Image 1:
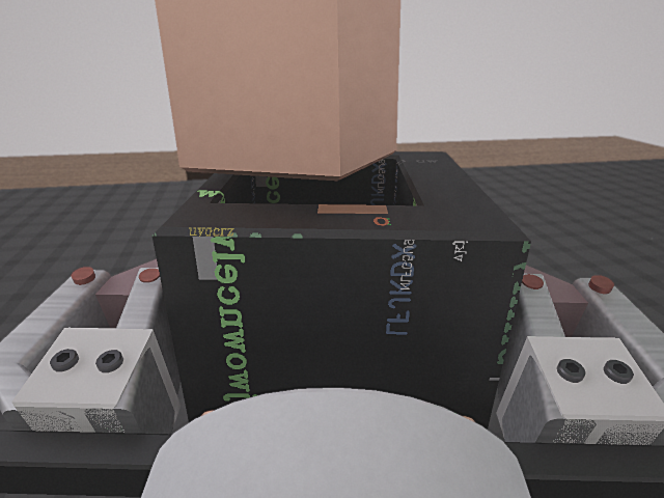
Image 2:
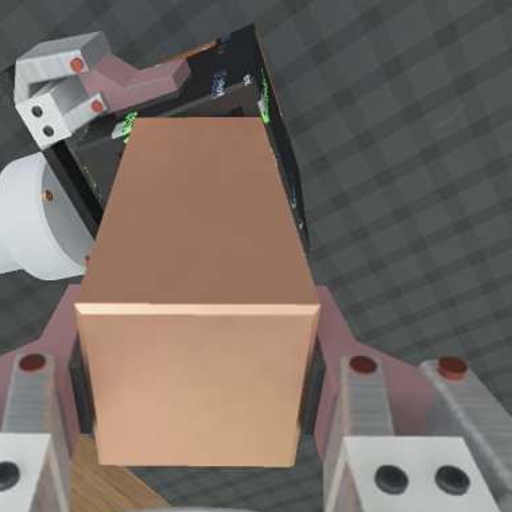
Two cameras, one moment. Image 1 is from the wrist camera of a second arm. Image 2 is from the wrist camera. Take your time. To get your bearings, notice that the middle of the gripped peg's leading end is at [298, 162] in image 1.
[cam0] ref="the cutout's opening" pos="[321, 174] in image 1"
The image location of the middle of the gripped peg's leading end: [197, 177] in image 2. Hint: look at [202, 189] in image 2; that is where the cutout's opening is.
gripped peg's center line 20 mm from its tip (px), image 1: [293, 80]
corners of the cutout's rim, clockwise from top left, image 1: [253, 154], [396, 155], [419, 204], [215, 201]
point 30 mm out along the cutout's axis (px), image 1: [320, 48]
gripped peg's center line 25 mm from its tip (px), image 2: [197, 206]
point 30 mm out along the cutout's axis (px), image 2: [195, 231]
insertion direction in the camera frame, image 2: [0.09, -0.64, 0.76]
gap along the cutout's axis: 2.9 mm
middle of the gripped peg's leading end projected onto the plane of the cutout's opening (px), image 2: [198, 173]
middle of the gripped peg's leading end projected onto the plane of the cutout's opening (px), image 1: [298, 173]

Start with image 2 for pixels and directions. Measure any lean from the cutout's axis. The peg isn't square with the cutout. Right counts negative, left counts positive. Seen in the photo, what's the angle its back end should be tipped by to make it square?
3.7°

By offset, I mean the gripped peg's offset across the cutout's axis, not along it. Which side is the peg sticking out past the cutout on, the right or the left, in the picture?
left

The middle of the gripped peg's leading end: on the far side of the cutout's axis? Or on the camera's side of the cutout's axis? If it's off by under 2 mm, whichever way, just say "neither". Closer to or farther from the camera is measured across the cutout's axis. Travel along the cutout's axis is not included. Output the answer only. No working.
camera's side

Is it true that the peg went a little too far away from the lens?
No

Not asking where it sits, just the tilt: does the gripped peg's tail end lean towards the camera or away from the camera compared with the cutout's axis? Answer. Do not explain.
towards

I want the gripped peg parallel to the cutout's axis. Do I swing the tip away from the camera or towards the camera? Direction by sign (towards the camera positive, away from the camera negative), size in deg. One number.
4.4

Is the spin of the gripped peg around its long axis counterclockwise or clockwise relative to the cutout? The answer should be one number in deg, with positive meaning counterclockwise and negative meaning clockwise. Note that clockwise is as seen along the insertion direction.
-22.4

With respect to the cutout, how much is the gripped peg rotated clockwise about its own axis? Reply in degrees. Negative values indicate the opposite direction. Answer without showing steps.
22.4
